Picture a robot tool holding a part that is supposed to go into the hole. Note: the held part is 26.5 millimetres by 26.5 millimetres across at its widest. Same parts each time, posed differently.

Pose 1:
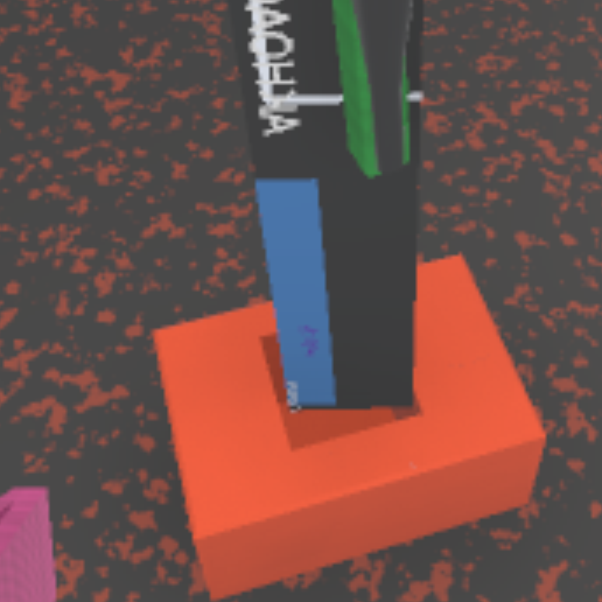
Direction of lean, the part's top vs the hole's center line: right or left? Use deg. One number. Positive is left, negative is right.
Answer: 1.3
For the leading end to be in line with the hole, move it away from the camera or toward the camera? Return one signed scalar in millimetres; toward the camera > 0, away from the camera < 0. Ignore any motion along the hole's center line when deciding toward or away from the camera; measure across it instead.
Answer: 1.0
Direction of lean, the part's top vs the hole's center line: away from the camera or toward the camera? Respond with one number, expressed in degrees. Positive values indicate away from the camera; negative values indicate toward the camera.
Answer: 0.6
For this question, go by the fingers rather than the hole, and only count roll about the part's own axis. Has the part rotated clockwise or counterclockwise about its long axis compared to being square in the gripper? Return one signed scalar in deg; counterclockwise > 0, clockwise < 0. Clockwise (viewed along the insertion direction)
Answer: -24.5
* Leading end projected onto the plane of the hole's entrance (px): [350, 369]
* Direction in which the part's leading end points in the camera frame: [0.02, 0.69, 0.73]

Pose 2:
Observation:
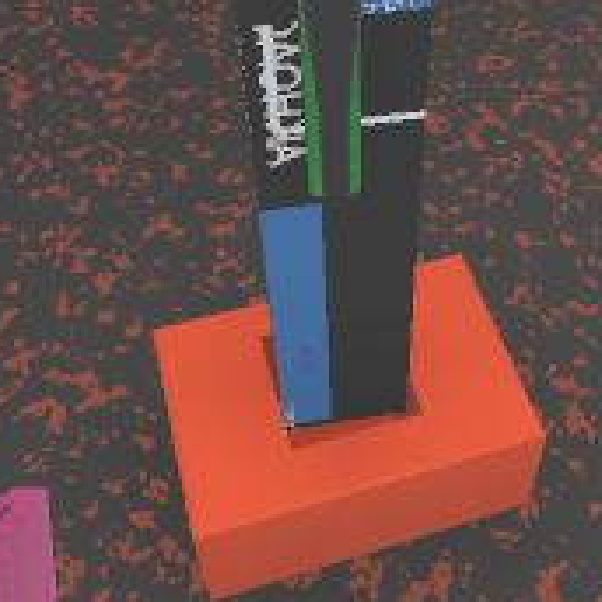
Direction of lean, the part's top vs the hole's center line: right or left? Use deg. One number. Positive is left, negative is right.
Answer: 0.0
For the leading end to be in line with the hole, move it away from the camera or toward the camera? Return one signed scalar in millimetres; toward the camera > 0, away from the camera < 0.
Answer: -0.4
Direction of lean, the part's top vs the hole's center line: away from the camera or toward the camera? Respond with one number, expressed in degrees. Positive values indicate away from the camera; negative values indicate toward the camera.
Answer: 0.0
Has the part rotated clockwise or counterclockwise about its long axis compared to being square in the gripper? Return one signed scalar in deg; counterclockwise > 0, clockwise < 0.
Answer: 2.8
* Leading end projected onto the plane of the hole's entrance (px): [336, 375]
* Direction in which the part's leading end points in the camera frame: [-0.01, 0.68, 0.73]

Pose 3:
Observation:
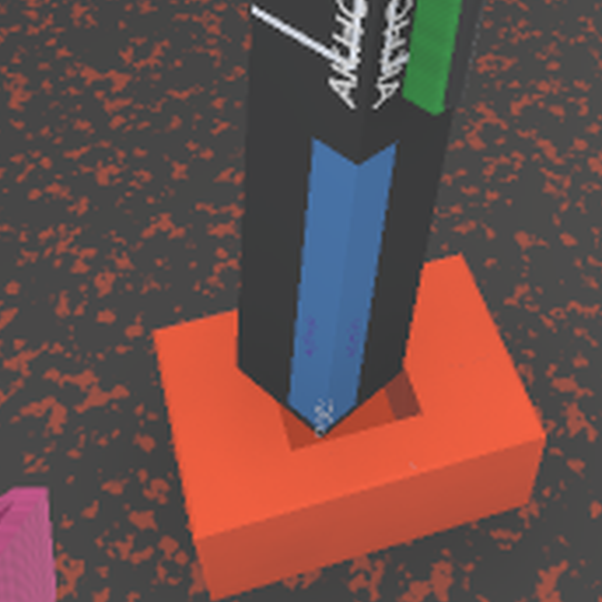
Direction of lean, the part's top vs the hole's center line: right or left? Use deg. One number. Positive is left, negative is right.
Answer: -6.6
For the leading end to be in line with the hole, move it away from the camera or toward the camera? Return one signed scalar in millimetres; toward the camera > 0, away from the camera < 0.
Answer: -0.2
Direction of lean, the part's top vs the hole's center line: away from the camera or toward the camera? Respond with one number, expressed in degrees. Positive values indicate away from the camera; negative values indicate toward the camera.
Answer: 8.8
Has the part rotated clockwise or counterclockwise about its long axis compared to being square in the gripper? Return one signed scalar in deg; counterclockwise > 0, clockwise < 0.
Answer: 0.0
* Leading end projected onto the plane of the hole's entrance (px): [320, 376]
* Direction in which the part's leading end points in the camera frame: [-0.11, 0.78, 0.61]

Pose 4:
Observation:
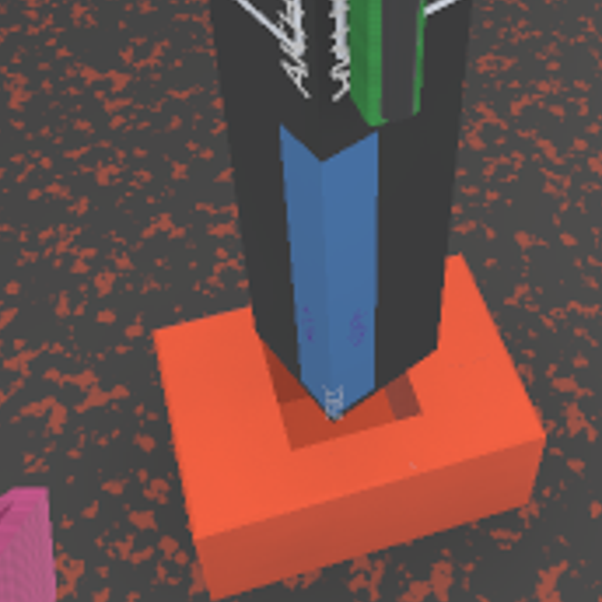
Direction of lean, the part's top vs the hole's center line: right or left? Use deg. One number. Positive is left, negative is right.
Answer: 0.0
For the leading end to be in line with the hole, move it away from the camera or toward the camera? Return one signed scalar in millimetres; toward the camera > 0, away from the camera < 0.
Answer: -7.4
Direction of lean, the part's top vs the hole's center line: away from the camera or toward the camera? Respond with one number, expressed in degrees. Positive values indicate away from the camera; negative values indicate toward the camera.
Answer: 0.0
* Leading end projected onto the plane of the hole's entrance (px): [347, 403]
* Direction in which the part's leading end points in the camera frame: [-0.01, 0.68, 0.73]

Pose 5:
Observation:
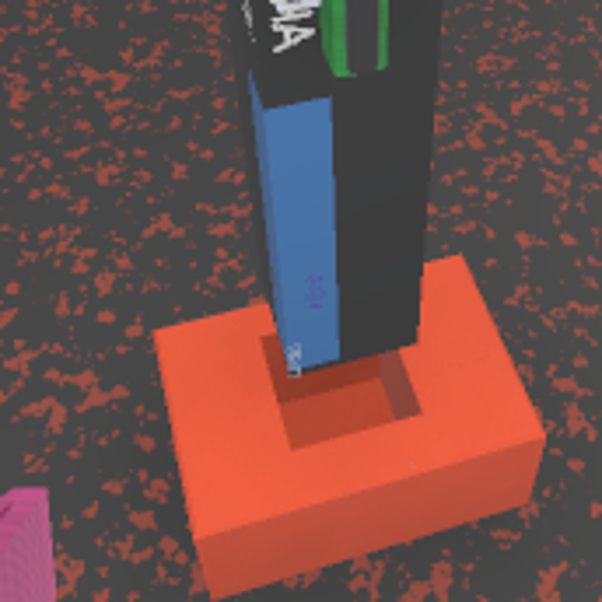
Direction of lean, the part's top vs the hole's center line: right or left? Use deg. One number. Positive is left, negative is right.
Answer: 0.0
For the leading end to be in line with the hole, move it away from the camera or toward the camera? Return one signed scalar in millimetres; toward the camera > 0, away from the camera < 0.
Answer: 0.0
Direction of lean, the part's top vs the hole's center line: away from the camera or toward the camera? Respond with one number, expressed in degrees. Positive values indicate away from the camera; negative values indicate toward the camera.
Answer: 0.0
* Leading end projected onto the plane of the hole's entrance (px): [338, 374]
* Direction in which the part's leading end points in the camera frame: [-0.01, 0.68, 0.73]

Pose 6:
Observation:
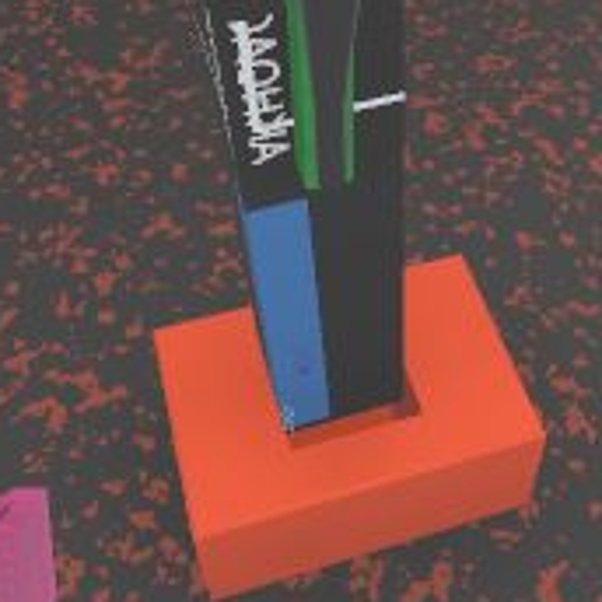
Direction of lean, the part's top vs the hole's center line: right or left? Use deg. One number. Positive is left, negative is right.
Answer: 1.6
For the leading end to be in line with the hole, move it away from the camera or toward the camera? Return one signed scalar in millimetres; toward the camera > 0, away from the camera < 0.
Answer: -0.6
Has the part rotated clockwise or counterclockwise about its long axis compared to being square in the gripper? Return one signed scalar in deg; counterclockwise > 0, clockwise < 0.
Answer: 0.0
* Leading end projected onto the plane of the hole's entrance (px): [328, 377]
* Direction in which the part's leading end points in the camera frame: [0.02, 0.68, 0.73]

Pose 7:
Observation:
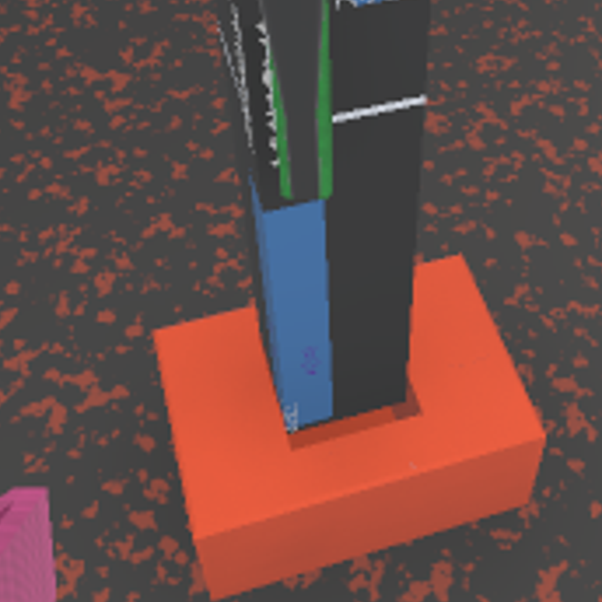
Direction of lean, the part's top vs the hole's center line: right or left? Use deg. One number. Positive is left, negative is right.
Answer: 0.0
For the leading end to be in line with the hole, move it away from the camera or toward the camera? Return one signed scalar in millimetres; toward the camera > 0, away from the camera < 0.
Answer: -0.4
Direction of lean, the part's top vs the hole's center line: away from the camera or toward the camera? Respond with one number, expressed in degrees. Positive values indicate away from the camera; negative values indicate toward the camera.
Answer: 0.0
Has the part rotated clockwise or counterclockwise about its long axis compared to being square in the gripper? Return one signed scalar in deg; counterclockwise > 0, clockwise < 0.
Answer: 18.3
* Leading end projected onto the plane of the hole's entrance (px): [331, 376]
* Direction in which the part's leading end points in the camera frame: [-0.01, 0.68, 0.73]

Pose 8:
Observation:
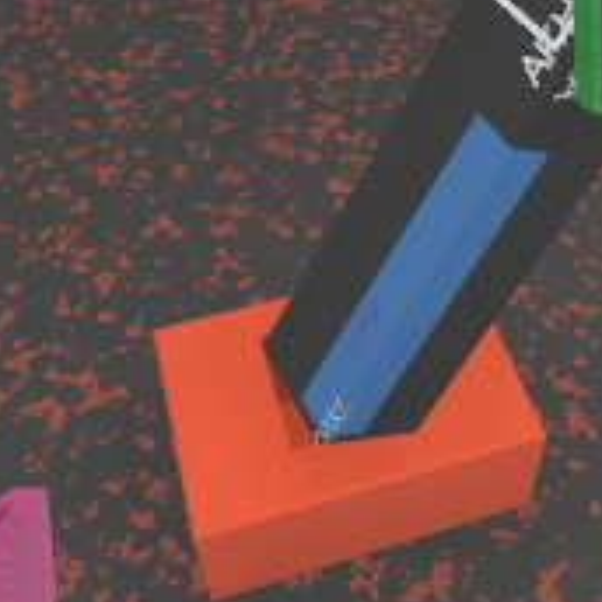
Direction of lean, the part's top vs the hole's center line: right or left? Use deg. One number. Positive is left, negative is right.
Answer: -27.8
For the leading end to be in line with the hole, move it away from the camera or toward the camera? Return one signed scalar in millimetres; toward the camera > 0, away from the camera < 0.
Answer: -10.2
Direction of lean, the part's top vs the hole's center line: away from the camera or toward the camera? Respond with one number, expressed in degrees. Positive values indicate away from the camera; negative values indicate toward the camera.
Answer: 17.9
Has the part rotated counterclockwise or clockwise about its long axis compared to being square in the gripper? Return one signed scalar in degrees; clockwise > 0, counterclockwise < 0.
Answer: -21.1
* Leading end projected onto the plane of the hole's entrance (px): [339, 414]
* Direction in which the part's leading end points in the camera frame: [-0.46, 0.79, 0.42]
